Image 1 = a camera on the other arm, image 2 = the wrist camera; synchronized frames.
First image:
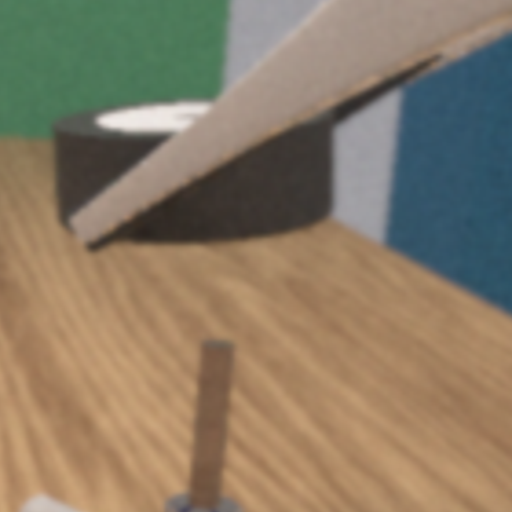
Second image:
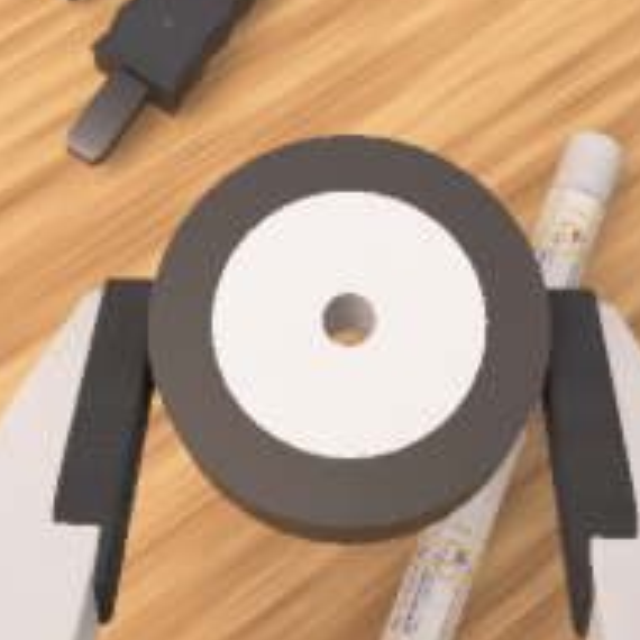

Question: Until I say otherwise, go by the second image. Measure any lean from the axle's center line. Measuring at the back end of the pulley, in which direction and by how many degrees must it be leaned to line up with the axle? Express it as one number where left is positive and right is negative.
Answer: -4°
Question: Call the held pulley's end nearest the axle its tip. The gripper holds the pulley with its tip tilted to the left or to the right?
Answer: The tip is tilted to the right.
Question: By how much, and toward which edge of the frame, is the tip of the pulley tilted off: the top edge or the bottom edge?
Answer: 5° toward the bottom edge
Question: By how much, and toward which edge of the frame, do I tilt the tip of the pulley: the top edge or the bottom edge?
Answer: 5° toward the top edge
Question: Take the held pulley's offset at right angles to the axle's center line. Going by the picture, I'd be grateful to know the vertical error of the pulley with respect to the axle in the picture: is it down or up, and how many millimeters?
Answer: Up, 1.7 mm
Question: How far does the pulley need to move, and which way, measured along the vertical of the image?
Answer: 1.7 mm toward the bottom
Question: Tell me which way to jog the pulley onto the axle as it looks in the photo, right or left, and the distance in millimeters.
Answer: Right, 10.6 millimeters
